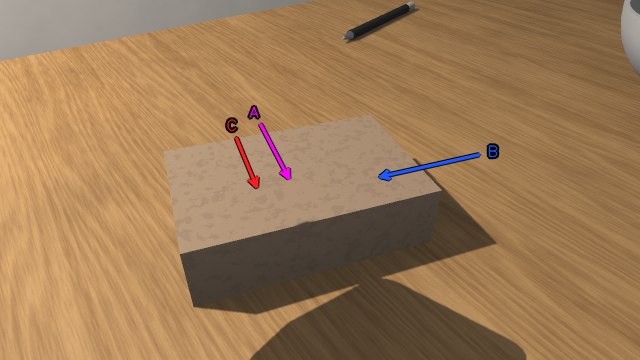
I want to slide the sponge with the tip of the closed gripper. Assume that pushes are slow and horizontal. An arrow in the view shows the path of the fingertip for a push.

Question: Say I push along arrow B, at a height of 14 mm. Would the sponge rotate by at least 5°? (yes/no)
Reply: no

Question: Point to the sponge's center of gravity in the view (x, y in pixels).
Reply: [295, 195]
